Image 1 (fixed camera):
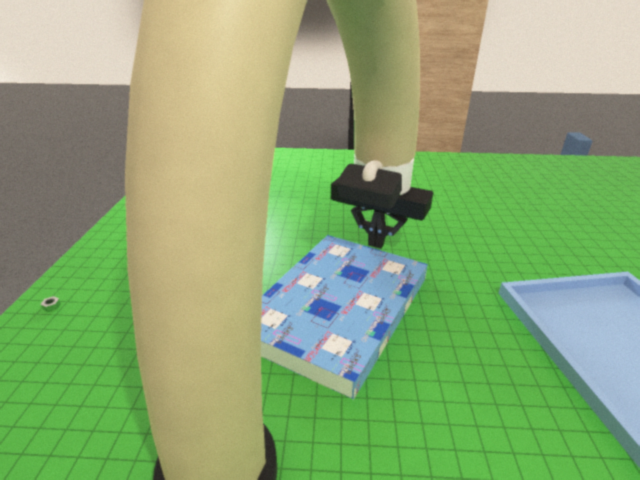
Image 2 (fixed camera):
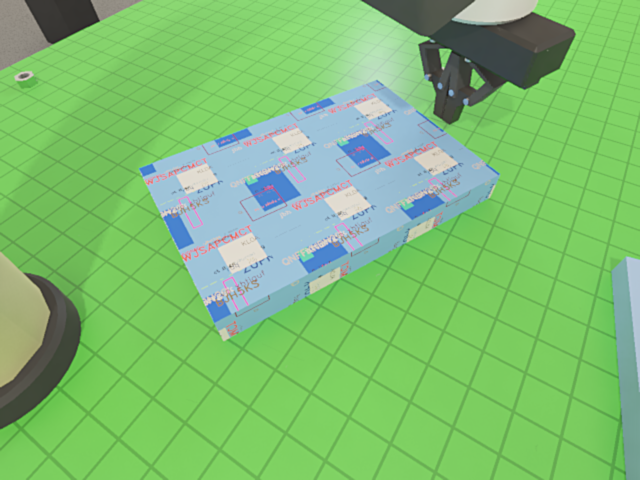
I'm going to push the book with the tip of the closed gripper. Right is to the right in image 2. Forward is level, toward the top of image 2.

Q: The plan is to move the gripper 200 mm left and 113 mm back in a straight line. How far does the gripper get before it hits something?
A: About 21 mm
